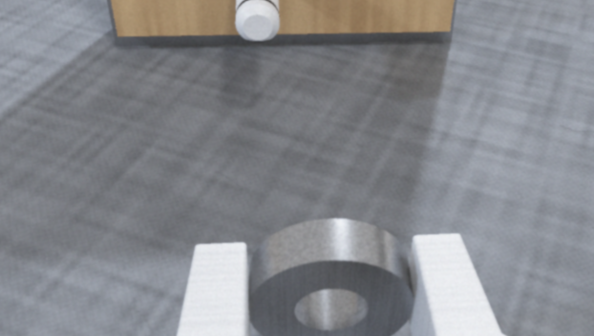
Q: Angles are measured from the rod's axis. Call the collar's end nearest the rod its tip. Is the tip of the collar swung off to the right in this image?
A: Yes.
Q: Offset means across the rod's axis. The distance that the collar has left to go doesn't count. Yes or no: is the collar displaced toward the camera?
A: No
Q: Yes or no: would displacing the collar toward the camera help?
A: Yes
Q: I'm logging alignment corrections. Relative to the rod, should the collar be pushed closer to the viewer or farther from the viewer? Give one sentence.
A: It should be pushed closer to the viewer.
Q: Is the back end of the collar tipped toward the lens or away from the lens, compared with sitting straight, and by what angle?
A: Away from the lens, 5.7°
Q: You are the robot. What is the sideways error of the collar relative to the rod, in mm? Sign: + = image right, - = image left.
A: +12.9 mm
